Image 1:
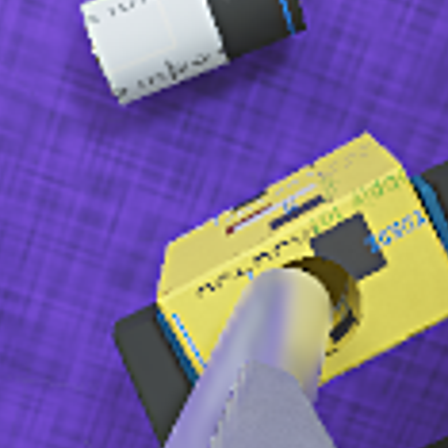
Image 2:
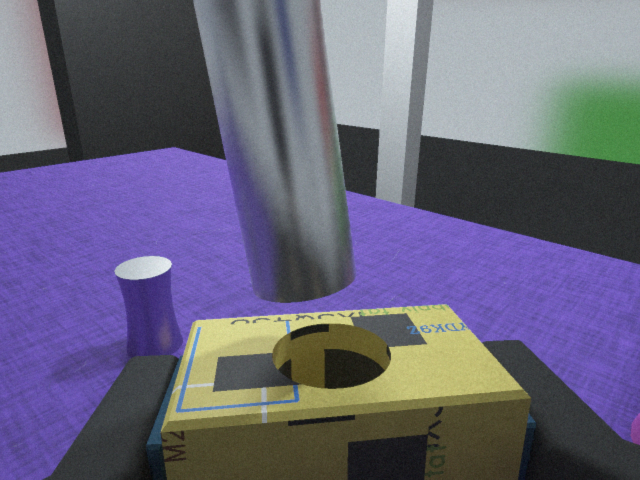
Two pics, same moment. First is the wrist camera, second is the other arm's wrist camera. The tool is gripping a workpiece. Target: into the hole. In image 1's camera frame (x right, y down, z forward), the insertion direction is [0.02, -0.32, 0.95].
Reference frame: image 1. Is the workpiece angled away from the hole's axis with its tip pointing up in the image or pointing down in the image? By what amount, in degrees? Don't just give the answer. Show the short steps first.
Tip at (284, 314)
20 mm back along its center line: (272, 347)
If it were straight, that would be at (289, 343)
The difference has a component of 4.3 px down in the image
At about 6.05 px/mm, that's 4.3 / 6.05 = 0.7 mm
Its rear end leans asin(0.7 / 20) = 2° that way, so its tip points up in the image
Answer: Up, 2°

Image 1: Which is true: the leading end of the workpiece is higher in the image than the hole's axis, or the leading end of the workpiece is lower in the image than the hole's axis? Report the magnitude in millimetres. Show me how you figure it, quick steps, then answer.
Tip at (284, 314), hole at (310, 308)
Gap along the axis ≈ 11.2 mm
Pushed straight in, it lands at (281, 300)
Its miss has a component of 8.5 px up in the image
Scale that way ≈ 5.36 px/mm
Offset = 8.5 / 5.36 = 1.6 mm
Answer: Higher, 1.6 mm

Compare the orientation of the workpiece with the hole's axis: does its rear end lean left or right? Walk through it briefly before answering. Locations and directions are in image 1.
Tip at (284, 314)
20 mm back along its center line: (272, 347)
If it were straight, that would be at (289, 343)
The difference has a component of 17.2 px left
At about 6.26 px/mm, that's 17.2 / 6.26 = 2.7 mm
Its rear end leans asin(2.7 / 20) = 8° that way, so its tip points right
Answer: Left

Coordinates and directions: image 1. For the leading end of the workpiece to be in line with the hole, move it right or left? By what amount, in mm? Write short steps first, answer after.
Tip at (284, 314), hole at (310, 308)
Gap along the axis ≈ 11.2 mm
Pushed straight in, it lands at (281, 300)
Its miss has a component of 28.7 px left
Scale that way ≈ 5.48 px/mm
Offset = 28.7 / 5.48 = 5.2 mm
Answer: Right, 5.2 mm
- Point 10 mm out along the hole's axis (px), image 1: (313, 321)
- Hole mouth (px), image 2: (331, 351)
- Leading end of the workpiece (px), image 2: (304, 279)
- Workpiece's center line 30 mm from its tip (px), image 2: (271, 85)
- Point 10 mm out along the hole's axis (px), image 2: (331, 295)
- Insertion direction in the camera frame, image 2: [0.01, 0.95, 0.31]
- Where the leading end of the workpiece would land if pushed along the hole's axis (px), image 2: (305, 340)
